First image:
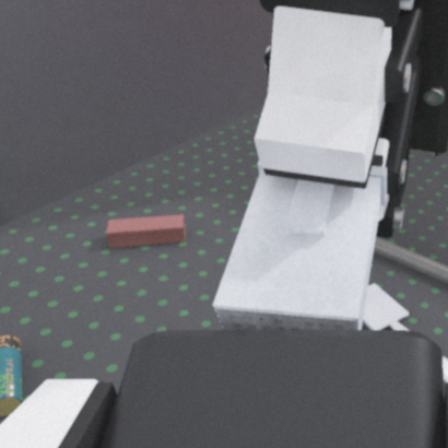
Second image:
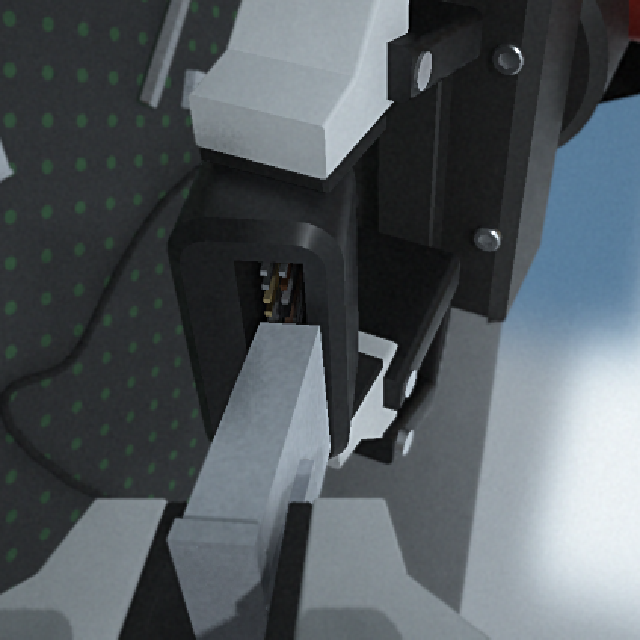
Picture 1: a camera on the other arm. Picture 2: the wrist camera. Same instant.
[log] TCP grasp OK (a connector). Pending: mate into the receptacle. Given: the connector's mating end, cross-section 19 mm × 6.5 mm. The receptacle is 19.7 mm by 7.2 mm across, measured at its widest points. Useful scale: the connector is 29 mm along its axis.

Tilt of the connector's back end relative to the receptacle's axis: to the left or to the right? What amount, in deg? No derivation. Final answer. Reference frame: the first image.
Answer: 5° right

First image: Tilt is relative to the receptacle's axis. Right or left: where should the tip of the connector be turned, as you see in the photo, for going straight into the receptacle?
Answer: right

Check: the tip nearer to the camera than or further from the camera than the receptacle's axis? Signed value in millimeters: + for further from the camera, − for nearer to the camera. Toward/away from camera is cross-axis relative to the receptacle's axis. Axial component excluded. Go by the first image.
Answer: -1.2

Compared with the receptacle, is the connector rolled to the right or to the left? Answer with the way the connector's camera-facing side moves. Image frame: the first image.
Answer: right

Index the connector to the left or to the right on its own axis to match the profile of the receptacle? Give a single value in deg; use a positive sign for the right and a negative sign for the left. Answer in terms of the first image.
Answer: -2

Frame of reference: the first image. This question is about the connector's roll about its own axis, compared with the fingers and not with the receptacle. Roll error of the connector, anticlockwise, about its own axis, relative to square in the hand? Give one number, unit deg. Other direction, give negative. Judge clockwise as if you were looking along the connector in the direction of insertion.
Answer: 0

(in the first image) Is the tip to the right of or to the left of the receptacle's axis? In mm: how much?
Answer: 6.9 mm left

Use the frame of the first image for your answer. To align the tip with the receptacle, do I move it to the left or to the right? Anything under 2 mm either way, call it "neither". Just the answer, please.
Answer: right

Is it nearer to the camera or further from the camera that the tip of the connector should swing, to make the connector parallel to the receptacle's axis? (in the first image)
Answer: further

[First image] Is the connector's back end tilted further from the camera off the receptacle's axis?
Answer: yes
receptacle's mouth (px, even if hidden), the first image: (337, 350)
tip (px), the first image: (287, 326)
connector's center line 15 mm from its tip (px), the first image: (309, 240)
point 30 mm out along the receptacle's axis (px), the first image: (350, 183)
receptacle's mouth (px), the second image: (275, 330)
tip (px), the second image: (297, 386)
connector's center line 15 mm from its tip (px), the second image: (266, 490)
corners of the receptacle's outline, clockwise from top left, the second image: (233, 260), (303, 263), (312, 390), (252, 388)
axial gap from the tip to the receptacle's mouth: 2.4 mm
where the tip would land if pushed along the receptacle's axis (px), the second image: (300, 371)
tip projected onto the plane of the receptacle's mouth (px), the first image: (285, 342)
